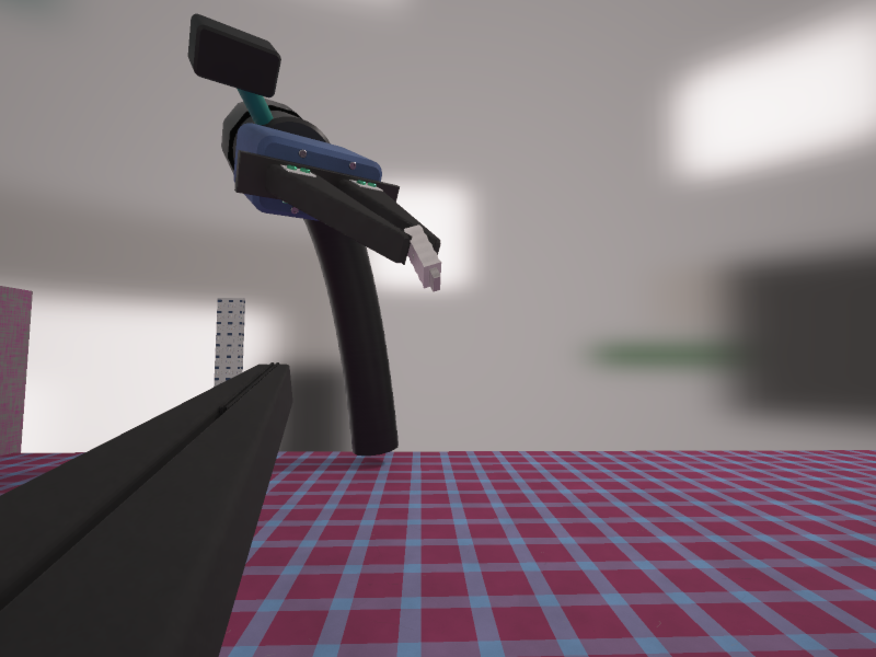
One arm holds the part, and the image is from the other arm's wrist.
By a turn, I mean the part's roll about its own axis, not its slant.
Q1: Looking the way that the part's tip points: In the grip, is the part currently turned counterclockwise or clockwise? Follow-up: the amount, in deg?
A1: 28 degrees clockwise
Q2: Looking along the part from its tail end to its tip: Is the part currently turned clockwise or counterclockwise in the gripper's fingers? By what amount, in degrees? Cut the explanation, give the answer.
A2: 28 degrees clockwise
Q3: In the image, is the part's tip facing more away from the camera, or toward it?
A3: Toward
